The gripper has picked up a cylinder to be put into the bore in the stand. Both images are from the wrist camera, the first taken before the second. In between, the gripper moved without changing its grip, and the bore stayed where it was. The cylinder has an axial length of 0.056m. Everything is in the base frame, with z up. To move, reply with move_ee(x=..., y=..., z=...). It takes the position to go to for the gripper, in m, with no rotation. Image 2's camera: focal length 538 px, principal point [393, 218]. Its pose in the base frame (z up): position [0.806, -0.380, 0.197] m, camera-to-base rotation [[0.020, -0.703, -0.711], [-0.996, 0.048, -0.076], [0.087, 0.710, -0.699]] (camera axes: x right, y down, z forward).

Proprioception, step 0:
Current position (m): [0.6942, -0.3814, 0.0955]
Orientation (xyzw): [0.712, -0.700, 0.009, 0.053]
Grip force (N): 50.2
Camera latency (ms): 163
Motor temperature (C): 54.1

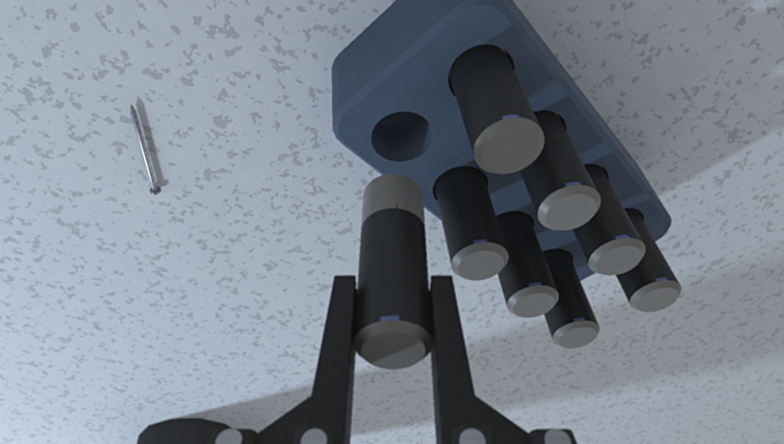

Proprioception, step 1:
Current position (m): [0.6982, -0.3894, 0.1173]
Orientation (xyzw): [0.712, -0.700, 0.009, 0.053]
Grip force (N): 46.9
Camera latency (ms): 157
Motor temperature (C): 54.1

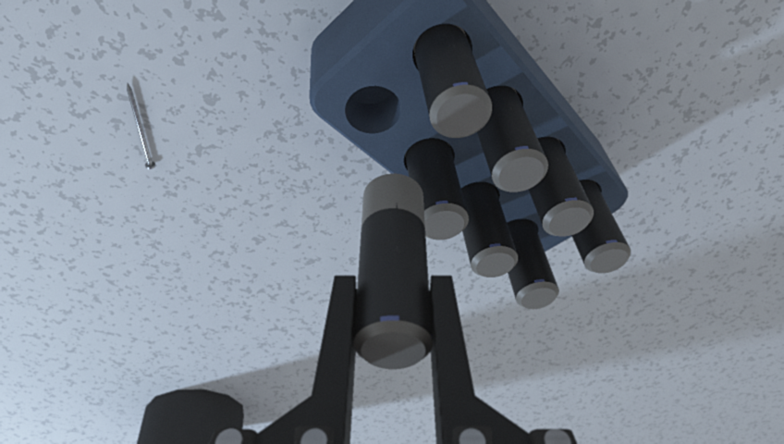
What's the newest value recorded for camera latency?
157 ms
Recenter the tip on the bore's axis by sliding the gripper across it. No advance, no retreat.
move_ee(x=0.6990, y=-0.3860, z=0.1173)
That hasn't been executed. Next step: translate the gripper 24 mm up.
move_ee(x=0.6982, y=-0.3894, z=0.1413)
